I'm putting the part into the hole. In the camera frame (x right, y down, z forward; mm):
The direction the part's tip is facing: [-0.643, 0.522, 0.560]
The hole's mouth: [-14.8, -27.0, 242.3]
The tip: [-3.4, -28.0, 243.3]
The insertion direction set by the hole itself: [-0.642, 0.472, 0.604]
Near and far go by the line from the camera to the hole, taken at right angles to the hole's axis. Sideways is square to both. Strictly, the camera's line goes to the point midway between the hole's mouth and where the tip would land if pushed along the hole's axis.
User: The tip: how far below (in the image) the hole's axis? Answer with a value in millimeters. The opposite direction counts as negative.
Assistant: 6.8

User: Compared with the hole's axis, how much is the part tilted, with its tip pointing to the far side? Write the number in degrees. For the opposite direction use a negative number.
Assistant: -3

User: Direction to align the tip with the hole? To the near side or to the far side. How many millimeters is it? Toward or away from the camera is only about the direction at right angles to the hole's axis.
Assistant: 5.8 mm to the near side

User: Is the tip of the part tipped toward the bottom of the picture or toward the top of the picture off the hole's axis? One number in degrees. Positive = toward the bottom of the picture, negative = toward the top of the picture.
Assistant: 2
